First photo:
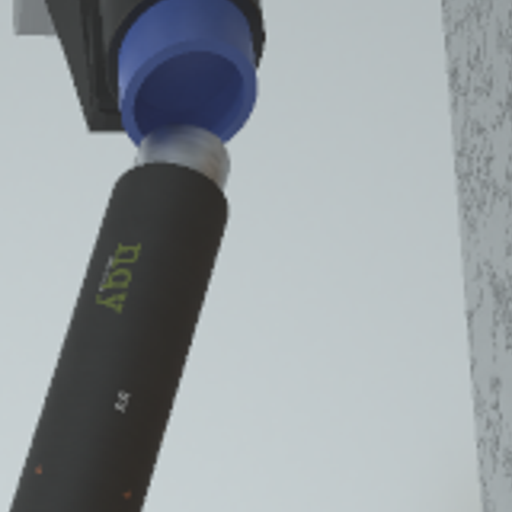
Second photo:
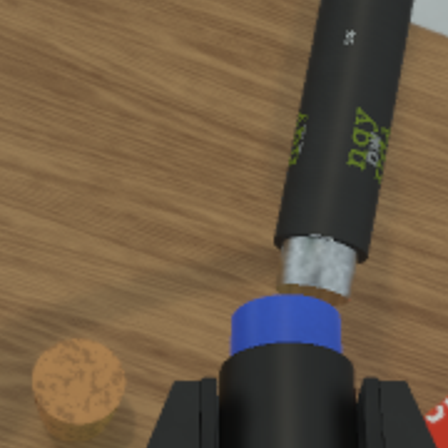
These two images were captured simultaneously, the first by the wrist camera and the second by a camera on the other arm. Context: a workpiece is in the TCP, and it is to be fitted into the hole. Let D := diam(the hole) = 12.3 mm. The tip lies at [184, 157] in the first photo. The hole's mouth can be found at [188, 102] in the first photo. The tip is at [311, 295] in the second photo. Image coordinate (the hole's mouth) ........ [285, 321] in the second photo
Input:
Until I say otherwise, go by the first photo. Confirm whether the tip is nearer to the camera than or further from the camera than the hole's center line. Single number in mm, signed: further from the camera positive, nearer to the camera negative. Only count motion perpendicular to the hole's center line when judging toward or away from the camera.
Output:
4

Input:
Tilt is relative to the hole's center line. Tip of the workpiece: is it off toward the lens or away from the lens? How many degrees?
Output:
Toward the lens, 6°

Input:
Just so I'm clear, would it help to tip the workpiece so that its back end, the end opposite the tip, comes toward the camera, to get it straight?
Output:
Yes
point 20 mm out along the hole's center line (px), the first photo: [201, 234]
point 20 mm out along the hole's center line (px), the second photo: [283, 201]
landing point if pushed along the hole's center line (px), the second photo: [312, 321]
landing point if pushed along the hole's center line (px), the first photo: [181, 132]

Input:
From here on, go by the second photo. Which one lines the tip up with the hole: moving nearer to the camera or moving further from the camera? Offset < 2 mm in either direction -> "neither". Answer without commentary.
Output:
neither
